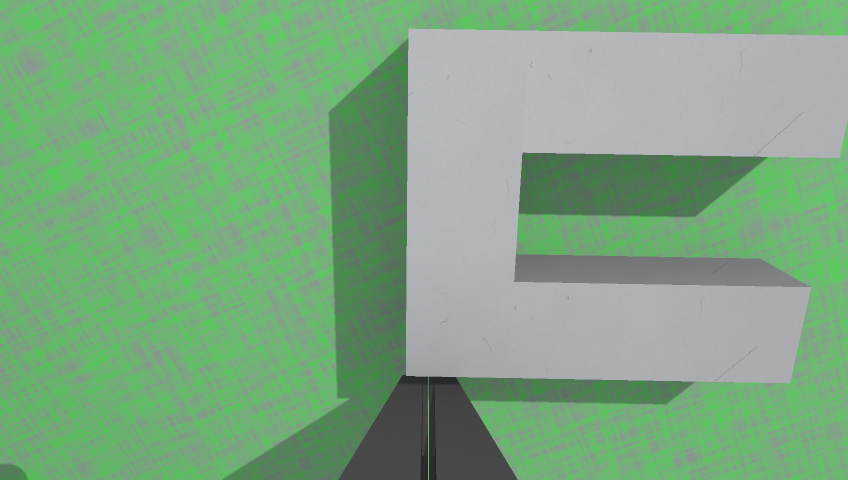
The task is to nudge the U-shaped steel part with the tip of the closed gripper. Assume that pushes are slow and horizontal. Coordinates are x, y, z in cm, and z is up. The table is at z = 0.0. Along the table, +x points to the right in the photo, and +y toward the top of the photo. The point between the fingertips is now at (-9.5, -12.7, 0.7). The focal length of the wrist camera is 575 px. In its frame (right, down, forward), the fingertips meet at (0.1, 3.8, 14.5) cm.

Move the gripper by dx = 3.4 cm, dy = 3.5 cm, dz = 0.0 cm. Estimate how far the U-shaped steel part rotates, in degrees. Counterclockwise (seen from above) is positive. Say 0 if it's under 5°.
0

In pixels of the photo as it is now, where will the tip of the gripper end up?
(573, 262)
